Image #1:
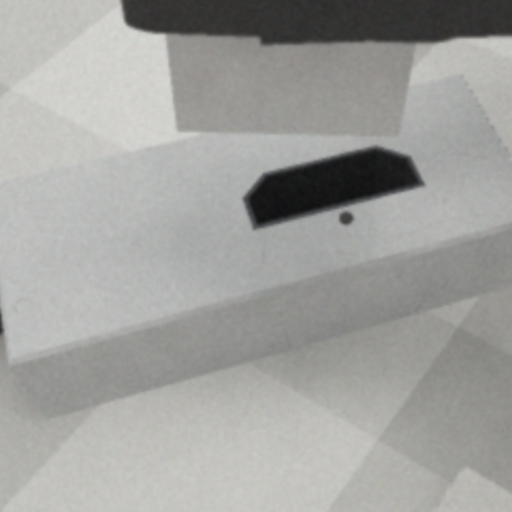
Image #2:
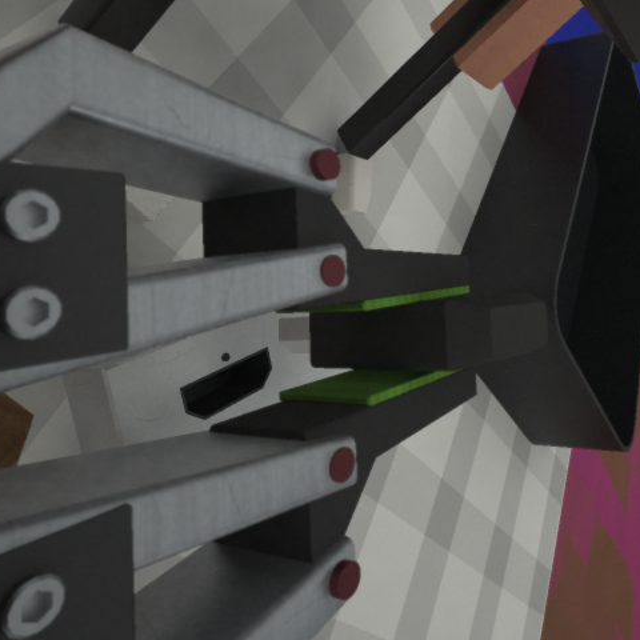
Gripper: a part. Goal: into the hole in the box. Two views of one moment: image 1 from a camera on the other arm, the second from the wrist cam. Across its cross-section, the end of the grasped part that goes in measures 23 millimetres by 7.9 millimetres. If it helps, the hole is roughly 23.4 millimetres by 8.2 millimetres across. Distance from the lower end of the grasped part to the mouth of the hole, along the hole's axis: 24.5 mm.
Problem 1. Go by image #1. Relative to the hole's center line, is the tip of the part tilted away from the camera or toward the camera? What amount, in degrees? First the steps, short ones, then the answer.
If it were straight, the part would be seen about 48° from end-on
It's seen about 47° from end-on
Its rear end leans 48 - 47 = 1° toward the camera, so its tip points away from the camera
Answer: away, 1°

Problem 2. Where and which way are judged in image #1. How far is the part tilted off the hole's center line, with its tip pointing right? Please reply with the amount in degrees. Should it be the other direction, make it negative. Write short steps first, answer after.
Tip at (288, 109)
10 mm back along its center line: (291, 31)
If it were straight, that would be at (281, 30)
The difference has a component of 10.2 px right
At about 10.39 px/mm, that's 10.2 / 10.39 = 1.0 mm
Its rear end leans asin(1.0 / 10) = 6° that way, so its tip points left
Answer: -6

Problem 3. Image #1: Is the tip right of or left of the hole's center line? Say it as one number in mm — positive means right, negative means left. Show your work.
Tip at (288, 109), hole at (330, 182)
Gap along the axis ≈ 24.5 mm
Pushed straight in, it lands at (302, 251)
Its miss has a component of 32.8 px left
Scale that way ≈ 7.4 px/mm
Offset = 32.8 / 7.4 = 4.4 mm
Answer: -4.4

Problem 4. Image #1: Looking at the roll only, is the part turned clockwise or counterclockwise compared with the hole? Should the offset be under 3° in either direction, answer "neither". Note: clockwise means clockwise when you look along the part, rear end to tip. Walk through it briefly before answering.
Across its tip, its midline runs from (178, 106) to (395, 112)
Matched to the hole, that would run from (181, 126) to (389, 93)
So it's rolled about 15° clockwise
Answer: clockwise

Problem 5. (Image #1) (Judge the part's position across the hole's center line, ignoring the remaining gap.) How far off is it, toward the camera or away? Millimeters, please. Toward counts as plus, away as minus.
+11.8 mm
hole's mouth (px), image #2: (231, 384)
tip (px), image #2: (320, 331)
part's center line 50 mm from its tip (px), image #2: (501, 327)
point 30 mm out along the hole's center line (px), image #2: (325, 388)
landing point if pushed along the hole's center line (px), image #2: (246, 332)

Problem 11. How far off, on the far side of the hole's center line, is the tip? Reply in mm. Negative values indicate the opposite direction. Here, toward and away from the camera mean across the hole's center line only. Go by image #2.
2.6

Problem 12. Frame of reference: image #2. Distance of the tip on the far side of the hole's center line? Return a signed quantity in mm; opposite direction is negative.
2.6
